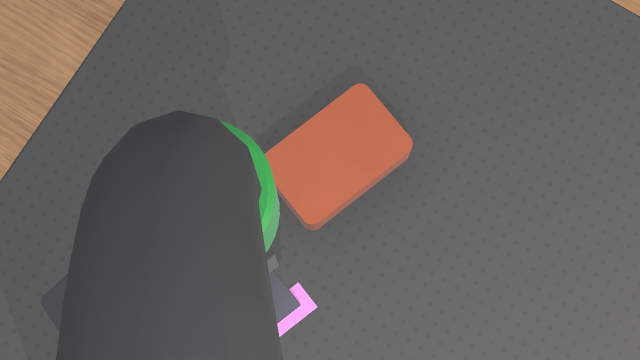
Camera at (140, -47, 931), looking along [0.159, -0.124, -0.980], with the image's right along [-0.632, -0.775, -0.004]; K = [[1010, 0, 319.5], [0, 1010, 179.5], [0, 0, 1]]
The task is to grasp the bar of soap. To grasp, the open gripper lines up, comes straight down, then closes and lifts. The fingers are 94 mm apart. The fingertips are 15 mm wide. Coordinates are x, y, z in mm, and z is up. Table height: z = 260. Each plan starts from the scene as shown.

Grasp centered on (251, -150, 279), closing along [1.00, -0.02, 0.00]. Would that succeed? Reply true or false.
true

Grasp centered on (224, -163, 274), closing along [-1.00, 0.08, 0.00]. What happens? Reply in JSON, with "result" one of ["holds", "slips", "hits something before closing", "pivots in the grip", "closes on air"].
{"result": "hits something before closing"}

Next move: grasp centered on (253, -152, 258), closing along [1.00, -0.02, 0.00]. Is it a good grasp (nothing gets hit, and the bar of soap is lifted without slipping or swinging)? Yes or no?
No

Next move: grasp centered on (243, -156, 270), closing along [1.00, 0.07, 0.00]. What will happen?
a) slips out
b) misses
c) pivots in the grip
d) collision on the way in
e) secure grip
e

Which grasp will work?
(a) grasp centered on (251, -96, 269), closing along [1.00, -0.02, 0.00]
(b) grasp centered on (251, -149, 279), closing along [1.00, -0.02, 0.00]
(b)

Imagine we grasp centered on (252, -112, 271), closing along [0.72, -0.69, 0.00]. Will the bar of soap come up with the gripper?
No

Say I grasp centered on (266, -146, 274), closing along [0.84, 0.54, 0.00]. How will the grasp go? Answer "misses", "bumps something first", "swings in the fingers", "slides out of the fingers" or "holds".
bumps something first

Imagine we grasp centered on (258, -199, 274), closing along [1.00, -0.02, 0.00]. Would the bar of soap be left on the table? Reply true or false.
true

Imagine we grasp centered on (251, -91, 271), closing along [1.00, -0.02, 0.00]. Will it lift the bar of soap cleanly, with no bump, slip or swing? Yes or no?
No
